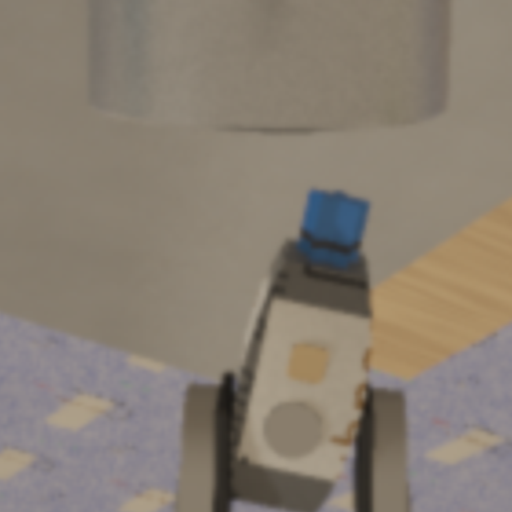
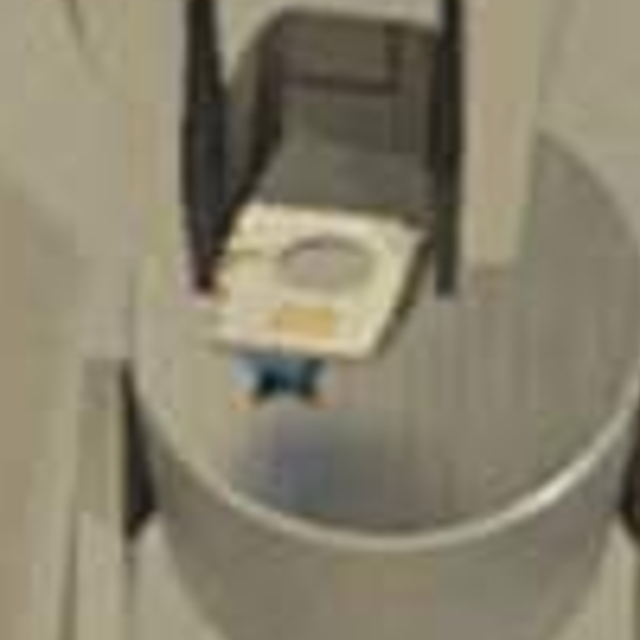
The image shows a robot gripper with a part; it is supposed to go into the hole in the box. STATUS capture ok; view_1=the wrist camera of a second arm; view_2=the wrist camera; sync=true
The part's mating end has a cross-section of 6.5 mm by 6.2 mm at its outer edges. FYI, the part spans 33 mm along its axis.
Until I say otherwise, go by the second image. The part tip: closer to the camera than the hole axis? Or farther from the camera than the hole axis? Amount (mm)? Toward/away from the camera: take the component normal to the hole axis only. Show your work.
The second image: tip at (272, 342), hole at (286, 365)
The first image: tip at (340, 196), hole at (335, 113)
Let g be the gap along the axis, d the offset away from the second image's camera, and s the offset to the right in the second image
s ≈ -0.9 mm
In the second image it looks 1.6 mm out along the axis: 0.46 g + 0.89 d = 1.6
In the first image it looks 8.5 mm out along the axis: 0.99 g - 0.14 d - 0.01 s = 8.5
Solving: g = 8.2 mm, d = -2.5 mm
Answer: 2.5 mm closer
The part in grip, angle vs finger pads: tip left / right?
left
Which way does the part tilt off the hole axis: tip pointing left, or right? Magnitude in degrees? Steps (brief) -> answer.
Tip at (272, 342)
30 mm back along its center line: (350, 105)
If it were straight, that would be at (253, 103)
The difference has a component of 97.3 px right
At about 17.03 px/mm, that's 97.3 / 17.03 = 5.7 mm
Its rear end leans asin(5.7 / 30) = 11° that way, so its tip points left
Answer: 11 degrees left
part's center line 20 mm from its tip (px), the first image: (299, 379)
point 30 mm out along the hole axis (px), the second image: (270, 141)
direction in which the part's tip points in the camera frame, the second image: [-0.16, 0.39, 0.91]
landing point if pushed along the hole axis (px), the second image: (276, 396)
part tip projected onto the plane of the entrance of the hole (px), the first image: (342, 117)
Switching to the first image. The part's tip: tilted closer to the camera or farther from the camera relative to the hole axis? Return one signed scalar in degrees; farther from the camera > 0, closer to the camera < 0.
0
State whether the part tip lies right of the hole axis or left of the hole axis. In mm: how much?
0.7 mm right
